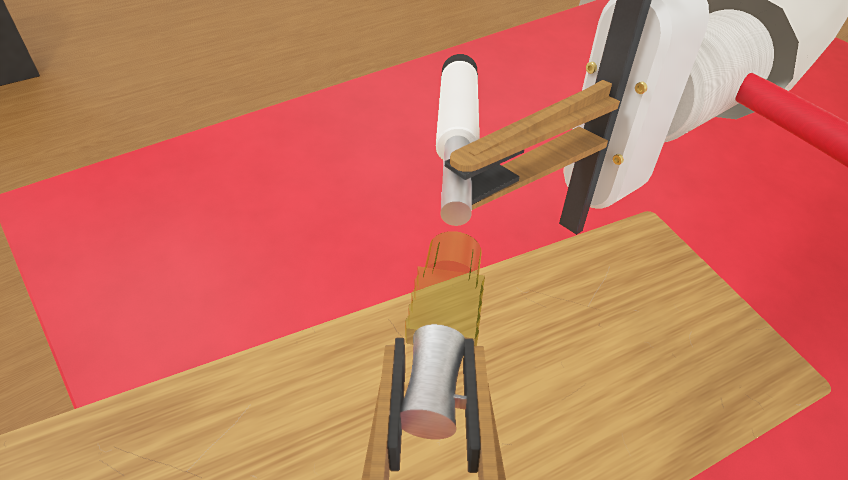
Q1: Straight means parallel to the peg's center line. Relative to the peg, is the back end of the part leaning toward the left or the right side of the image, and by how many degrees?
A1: Toward the left side, 6 degrees

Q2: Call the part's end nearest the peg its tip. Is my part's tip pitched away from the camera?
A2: No.
